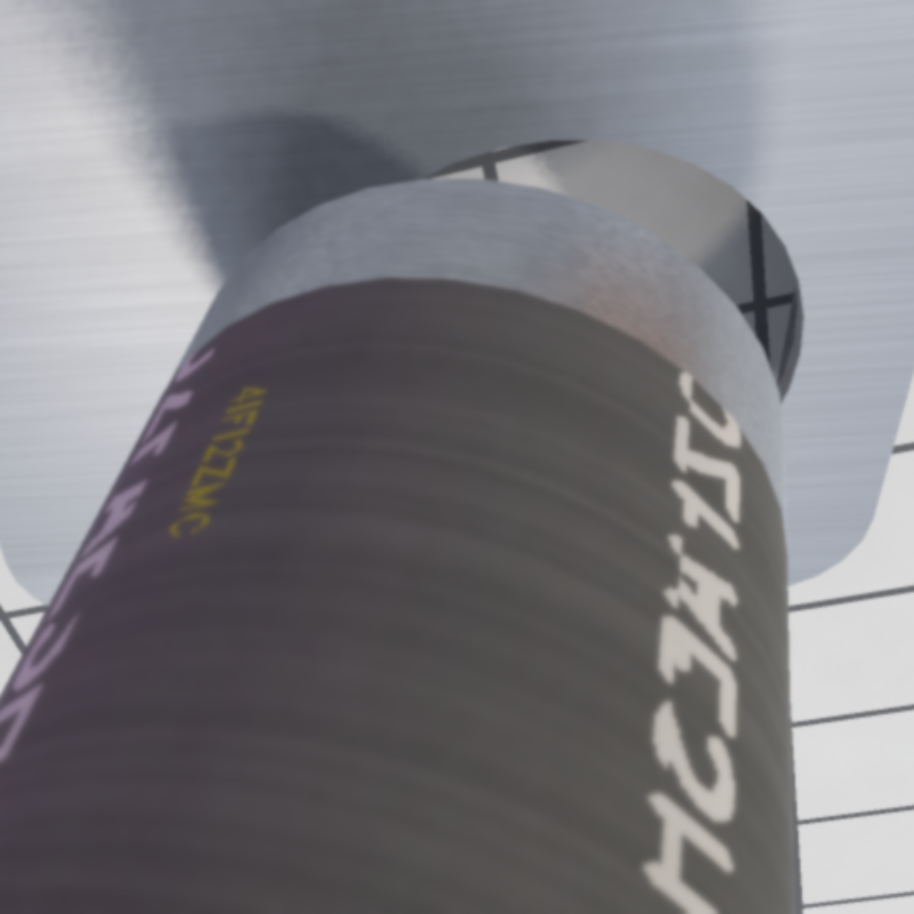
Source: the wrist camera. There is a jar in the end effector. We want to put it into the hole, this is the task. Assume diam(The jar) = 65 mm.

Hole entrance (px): (541, 369)
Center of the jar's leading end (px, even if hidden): (473, 428)
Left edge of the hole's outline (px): (297, 413)
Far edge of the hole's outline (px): (568, 543)
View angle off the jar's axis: 40 degrees
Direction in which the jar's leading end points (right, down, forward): [0.27, -0.64, 0.72]
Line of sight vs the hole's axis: 38 degrees
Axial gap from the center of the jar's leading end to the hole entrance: 25.8 mm
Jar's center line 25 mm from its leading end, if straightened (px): (496, 591)
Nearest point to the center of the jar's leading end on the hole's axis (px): (569, 501)
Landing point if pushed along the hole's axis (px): (455, 299)
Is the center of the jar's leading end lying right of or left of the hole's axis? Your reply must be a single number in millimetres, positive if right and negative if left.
-9.2
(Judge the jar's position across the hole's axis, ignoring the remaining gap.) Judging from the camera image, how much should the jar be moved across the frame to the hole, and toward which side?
9.2 mm toward the right
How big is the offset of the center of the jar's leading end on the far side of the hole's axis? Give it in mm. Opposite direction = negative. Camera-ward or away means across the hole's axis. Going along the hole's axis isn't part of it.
-13.6
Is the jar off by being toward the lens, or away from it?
Toward the lens, 13.6 mm.
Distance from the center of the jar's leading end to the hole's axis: 16.5 mm
